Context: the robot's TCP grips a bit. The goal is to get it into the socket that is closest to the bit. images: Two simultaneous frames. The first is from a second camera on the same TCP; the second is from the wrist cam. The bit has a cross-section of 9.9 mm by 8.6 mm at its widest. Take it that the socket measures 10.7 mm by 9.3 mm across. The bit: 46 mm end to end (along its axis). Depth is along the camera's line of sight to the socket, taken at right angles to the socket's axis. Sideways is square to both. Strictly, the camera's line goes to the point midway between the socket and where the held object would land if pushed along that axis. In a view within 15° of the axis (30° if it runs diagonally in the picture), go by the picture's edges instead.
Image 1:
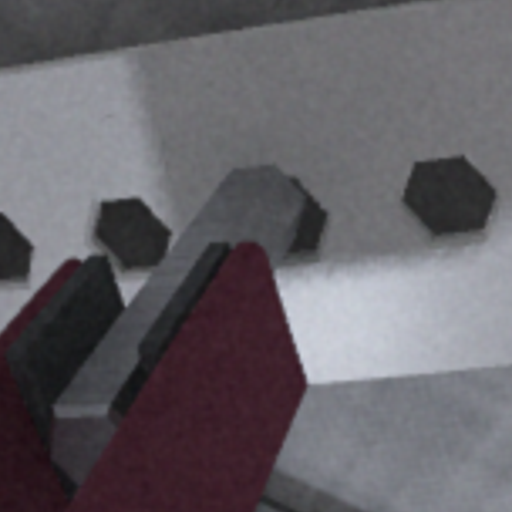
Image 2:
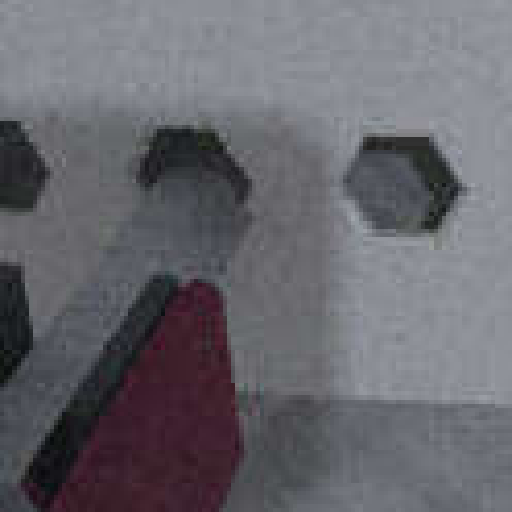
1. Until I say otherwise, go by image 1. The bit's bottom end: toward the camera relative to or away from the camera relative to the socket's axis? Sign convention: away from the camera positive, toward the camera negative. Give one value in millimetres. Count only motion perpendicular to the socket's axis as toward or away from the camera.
-1.3
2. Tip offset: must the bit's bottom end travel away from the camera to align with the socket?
Yes
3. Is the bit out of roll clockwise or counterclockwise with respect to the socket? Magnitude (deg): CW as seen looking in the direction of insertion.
0.0°
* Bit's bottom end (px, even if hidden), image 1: (264, 201)
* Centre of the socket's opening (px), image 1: (280, 222)
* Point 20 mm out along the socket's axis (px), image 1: (223, 315)
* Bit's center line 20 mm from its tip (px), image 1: (205, 291)
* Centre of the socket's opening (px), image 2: (188, 182)
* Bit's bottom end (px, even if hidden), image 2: (201, 212)
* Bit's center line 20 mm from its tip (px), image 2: (127, 324)
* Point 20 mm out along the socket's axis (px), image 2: (111, 290)
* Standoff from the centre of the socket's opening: 0.2 mm
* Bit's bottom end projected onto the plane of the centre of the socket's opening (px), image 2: (201, 212)
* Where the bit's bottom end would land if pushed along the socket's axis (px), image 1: (265, 200)
